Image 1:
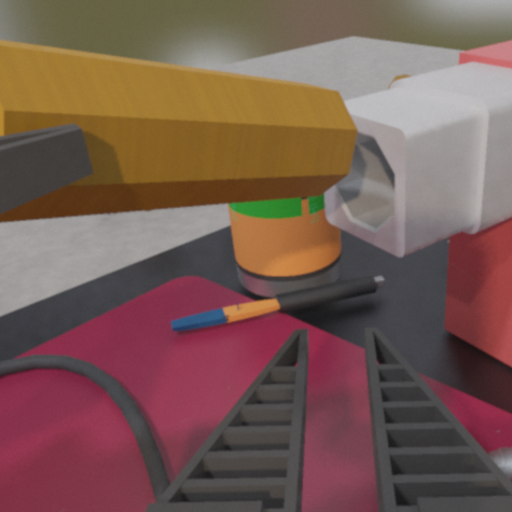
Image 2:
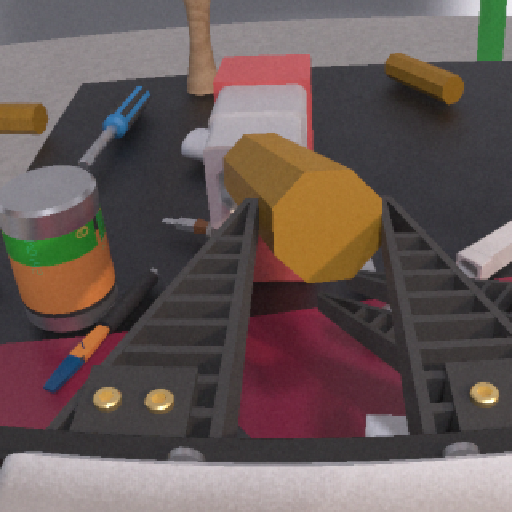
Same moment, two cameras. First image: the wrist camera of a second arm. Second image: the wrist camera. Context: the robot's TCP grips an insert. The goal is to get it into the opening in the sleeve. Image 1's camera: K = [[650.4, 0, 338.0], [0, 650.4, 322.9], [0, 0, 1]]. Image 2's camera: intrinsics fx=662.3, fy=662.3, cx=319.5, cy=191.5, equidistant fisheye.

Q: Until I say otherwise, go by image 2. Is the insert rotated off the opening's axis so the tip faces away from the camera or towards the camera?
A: away
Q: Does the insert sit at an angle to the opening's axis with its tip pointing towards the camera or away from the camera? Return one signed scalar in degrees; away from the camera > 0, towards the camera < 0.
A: 20
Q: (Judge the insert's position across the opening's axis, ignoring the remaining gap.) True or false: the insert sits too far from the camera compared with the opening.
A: False
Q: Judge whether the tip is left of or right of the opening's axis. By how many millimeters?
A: right, 1.3 mm
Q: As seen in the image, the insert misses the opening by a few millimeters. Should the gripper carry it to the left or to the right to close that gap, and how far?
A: To the left, 1.3 mm
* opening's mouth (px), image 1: [361, 181]
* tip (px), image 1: [312, 140]
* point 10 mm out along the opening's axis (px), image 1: [332, 191]
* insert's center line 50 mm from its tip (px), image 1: [142, 135]
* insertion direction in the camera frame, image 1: [0.78, -0.37, 0.50]
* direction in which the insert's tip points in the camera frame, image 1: [0.57, -0.21, 0.79]
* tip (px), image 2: [260, 170]
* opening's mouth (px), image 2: [253, 188]
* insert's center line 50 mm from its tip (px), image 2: [294, 198]
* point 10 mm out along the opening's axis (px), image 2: [251, 201]
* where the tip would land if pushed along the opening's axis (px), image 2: [263, 146]
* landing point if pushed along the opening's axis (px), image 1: [371, 123]
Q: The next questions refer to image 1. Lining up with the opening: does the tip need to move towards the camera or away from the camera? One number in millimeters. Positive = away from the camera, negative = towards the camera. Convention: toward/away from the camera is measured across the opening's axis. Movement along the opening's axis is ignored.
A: 11.0
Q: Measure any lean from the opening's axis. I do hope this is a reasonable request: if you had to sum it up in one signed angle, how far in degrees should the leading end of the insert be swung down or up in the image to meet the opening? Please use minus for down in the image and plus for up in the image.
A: +9°
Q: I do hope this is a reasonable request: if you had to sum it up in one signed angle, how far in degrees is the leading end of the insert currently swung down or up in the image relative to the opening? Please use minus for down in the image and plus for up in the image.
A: -9°
